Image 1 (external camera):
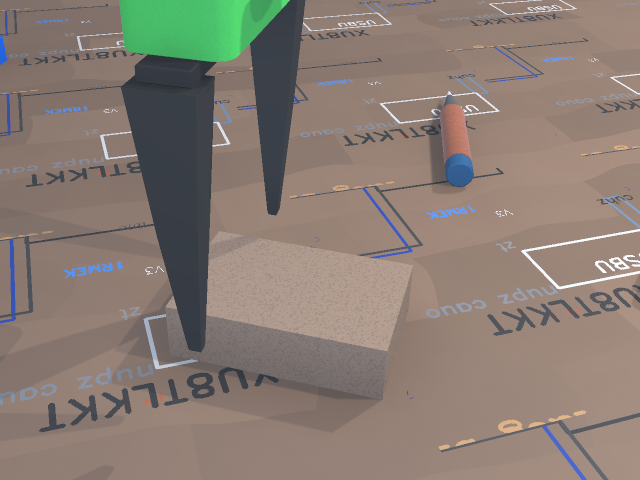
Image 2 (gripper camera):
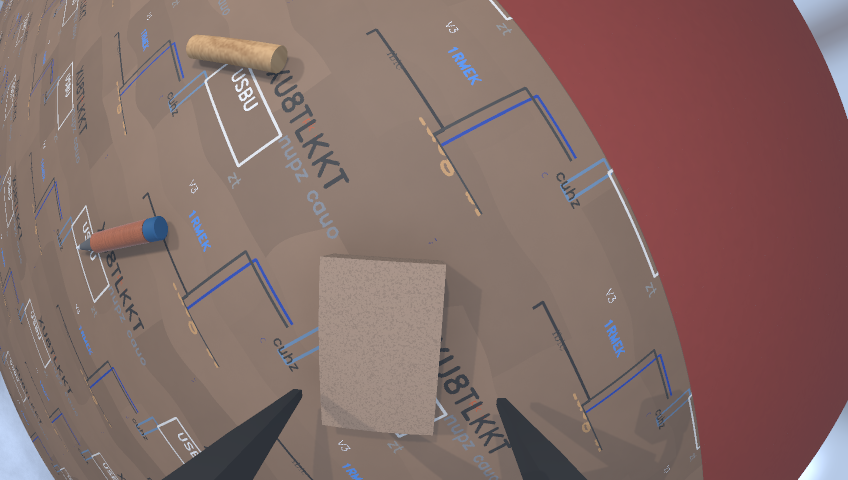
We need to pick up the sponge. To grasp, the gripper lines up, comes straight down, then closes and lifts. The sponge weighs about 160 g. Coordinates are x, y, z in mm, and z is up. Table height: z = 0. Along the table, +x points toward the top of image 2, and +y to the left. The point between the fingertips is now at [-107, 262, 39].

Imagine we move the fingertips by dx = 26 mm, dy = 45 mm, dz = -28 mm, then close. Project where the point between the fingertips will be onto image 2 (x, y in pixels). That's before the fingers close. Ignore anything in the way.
[325, 338]

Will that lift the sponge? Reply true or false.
false

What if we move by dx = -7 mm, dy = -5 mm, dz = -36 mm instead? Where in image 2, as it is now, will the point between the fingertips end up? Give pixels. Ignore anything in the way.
[409, 384]

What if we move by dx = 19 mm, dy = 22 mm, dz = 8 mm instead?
[351, 374]

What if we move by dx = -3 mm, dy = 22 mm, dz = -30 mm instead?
[366, 381]

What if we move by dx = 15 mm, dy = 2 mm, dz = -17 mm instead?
[396, 363]
